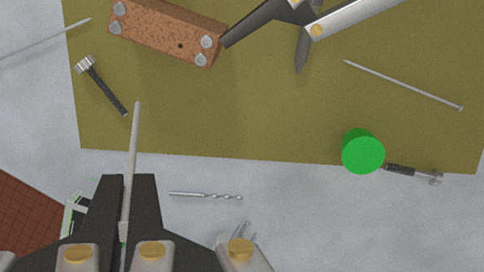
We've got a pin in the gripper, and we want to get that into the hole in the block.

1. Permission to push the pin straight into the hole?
No. Swing the pin's back end 13.9 degrees to the left and 4.3 degrees toward the top of the picture, pivoting on its tip. Shift the pin 2.5 mm to the left and 4.6 mm toward the top of the picture. Then guide it straight in.
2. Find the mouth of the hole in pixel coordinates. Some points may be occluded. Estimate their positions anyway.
(180, 46)
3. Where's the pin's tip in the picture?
(138, 101)
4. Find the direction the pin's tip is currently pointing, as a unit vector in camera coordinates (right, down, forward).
[-0.11, -0.52, 0.85]
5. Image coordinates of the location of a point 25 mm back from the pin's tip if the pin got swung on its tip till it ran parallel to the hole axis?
(114, 124)
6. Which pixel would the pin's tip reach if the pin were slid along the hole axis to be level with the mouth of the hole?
(185, 55)
